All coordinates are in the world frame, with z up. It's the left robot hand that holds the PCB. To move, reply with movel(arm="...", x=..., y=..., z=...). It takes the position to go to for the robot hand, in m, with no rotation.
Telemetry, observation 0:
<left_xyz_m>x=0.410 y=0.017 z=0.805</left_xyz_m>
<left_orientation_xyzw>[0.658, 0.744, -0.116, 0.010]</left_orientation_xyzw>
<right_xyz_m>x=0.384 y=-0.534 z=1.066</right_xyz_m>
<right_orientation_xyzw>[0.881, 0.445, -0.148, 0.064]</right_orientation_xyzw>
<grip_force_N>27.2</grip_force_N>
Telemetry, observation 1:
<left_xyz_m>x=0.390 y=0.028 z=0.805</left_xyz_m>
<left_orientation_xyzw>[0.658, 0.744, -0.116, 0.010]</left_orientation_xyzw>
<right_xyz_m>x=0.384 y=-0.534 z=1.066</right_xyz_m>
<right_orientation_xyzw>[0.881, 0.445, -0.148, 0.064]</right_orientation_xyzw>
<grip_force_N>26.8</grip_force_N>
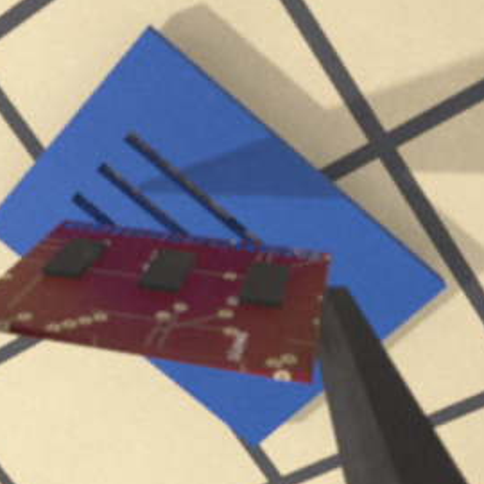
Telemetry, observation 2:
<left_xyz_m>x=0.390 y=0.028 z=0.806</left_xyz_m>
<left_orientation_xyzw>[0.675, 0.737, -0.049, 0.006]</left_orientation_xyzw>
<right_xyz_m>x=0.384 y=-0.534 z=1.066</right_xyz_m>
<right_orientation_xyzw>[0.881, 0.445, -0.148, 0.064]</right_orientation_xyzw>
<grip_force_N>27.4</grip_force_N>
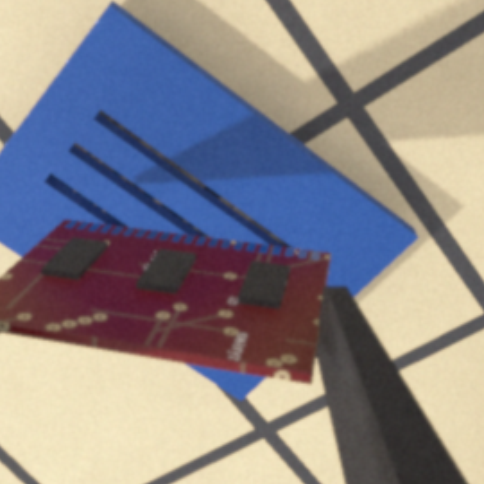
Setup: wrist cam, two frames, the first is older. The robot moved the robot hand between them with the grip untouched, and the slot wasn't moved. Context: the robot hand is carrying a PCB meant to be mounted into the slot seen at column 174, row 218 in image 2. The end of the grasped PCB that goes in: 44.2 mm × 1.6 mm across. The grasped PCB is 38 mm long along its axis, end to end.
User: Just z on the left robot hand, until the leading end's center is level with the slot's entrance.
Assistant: movel(arm="left", x=0.390, y=0.028, z=0.794)
